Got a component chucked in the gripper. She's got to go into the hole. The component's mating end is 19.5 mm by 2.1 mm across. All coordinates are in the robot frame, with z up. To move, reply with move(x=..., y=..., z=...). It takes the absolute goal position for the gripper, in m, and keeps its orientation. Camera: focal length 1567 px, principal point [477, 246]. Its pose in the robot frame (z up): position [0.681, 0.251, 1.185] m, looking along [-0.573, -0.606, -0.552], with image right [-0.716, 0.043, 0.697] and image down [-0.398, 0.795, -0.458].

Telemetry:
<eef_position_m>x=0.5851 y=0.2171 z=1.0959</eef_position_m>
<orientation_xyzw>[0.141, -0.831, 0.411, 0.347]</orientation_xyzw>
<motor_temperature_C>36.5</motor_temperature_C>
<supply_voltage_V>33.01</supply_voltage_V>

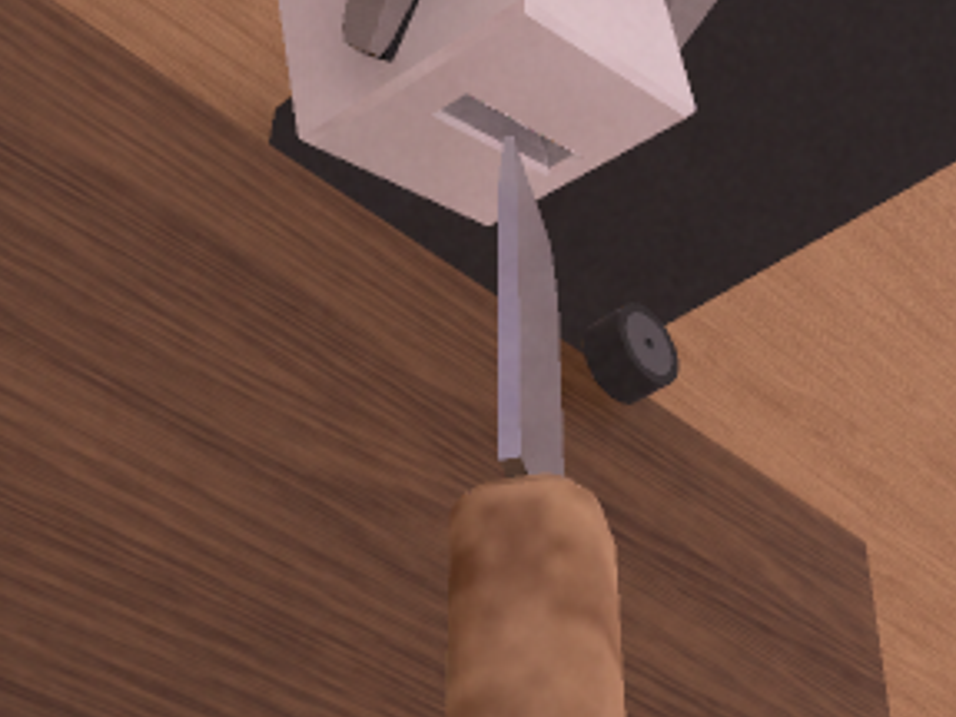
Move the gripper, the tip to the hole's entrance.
move(x=0.5839, y=0.2061, z=1.0927)
